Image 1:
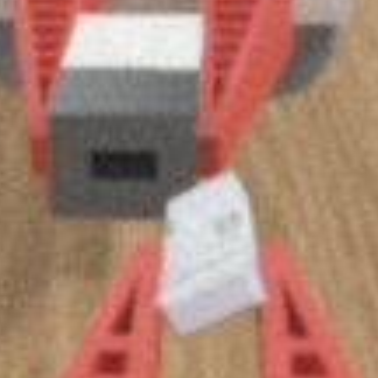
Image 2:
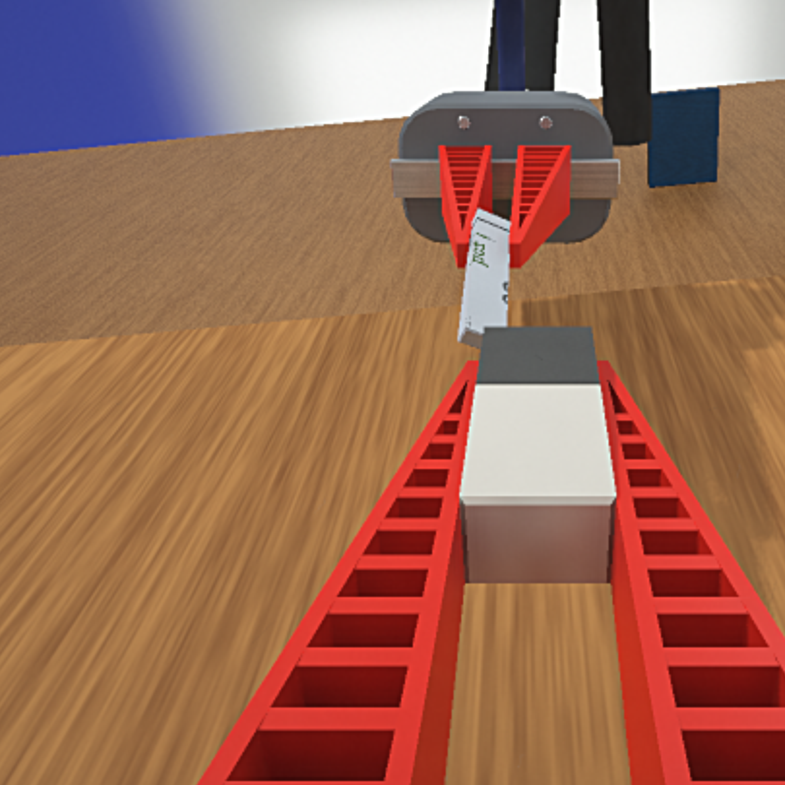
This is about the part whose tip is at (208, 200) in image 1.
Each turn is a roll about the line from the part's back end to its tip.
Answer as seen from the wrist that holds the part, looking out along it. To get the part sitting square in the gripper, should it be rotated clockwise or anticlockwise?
clockwise
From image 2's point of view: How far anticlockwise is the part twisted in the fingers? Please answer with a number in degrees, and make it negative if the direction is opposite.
-26.2
